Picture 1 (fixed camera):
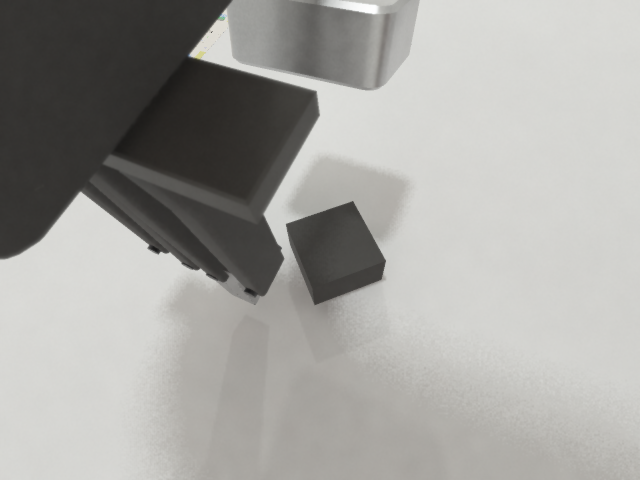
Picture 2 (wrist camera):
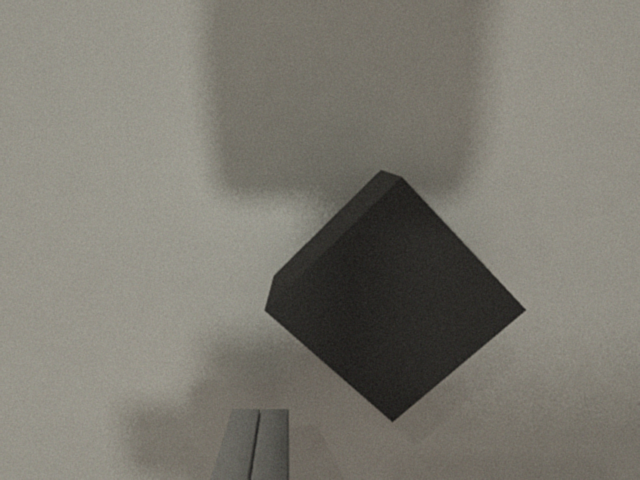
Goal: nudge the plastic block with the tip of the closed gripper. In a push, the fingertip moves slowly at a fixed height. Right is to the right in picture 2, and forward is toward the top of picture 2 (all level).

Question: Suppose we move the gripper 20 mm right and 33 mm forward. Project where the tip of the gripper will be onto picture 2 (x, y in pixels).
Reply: [349, 299]

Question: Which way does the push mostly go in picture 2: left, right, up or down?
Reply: up

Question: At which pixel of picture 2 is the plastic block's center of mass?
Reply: [386, 290]

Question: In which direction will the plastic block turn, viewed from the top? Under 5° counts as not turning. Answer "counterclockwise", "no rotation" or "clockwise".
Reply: clockwise

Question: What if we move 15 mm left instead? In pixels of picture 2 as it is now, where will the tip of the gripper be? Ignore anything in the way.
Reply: [197, 429]
